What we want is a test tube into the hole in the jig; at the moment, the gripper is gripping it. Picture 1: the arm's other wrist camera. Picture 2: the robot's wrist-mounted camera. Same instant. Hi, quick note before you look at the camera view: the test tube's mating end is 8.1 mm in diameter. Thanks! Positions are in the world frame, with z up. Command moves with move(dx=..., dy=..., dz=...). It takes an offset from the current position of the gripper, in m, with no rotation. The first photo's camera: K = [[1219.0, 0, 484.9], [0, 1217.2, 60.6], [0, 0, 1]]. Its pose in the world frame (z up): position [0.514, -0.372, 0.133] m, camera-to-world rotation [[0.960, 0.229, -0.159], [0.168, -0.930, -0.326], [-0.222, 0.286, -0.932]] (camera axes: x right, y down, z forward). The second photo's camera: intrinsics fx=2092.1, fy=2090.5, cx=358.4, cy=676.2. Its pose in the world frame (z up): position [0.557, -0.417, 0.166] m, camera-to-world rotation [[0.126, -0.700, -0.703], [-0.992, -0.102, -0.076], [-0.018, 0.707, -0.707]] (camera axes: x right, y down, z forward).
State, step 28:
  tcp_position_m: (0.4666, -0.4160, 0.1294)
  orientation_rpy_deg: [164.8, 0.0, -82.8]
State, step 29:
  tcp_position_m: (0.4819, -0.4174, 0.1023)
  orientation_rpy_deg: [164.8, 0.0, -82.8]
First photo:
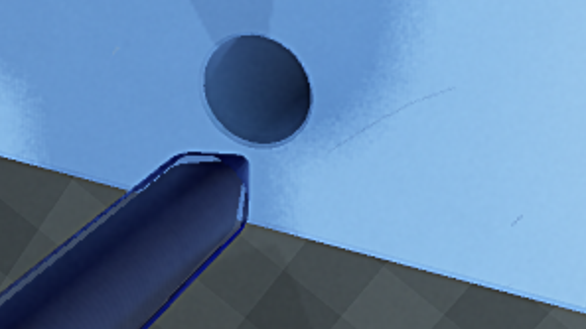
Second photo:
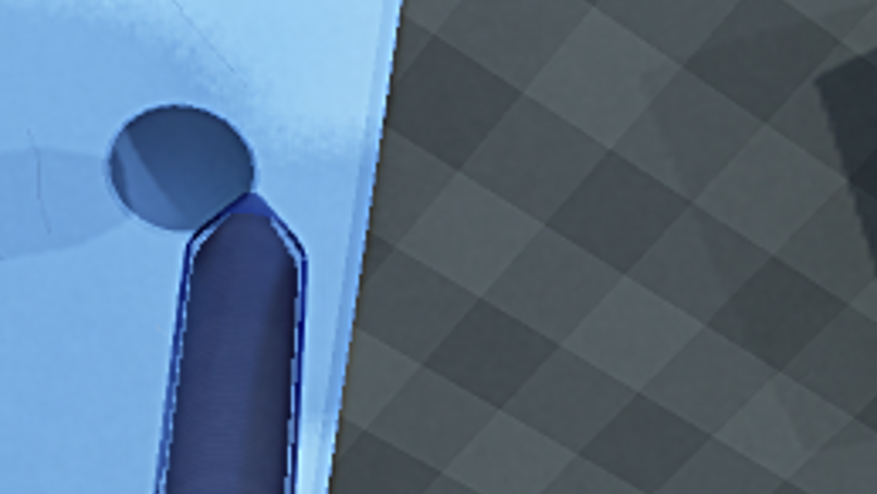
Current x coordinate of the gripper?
0.4819

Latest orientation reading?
[164.8, 0.0, -82.8]

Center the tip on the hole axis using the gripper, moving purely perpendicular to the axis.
move(dx=-0.0010, dy=0.0050, dz=0.0000)
